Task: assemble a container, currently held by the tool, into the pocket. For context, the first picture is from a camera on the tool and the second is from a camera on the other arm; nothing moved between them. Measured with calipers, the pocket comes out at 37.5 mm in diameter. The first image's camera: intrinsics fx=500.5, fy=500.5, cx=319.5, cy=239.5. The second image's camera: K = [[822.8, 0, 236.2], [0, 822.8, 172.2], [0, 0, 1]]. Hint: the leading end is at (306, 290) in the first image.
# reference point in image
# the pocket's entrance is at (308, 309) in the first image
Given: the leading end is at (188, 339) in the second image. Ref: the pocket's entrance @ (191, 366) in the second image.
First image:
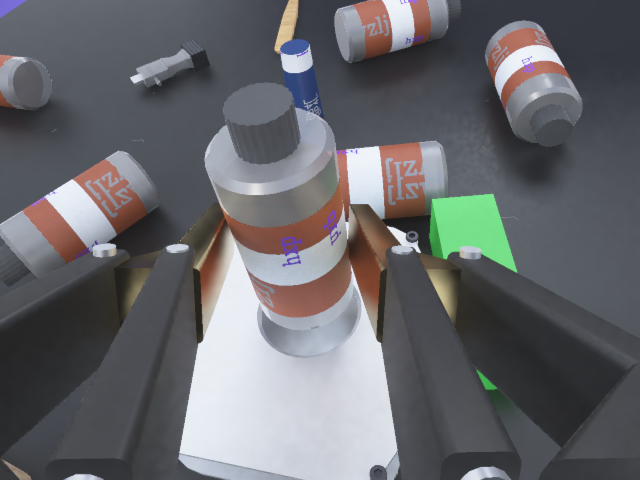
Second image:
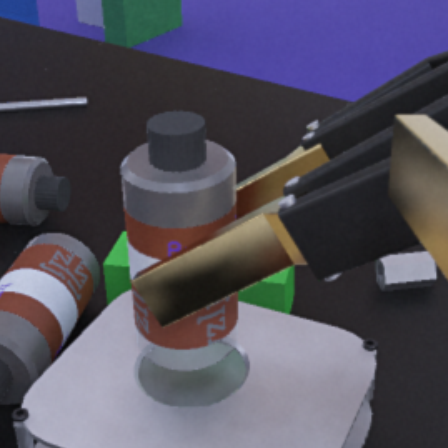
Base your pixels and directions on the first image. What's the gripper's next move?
It's lined up and straight, so slide it straight in.
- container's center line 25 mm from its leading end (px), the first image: (295, 248)
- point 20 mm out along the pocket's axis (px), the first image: (300, 279)
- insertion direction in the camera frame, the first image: [0.12, 0.63, 0.76]
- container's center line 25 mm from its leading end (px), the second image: (184, 280)
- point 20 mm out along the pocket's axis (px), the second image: (189, 320)
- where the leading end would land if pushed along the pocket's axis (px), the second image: (189, 364)
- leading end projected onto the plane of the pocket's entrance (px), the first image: (310, 306)
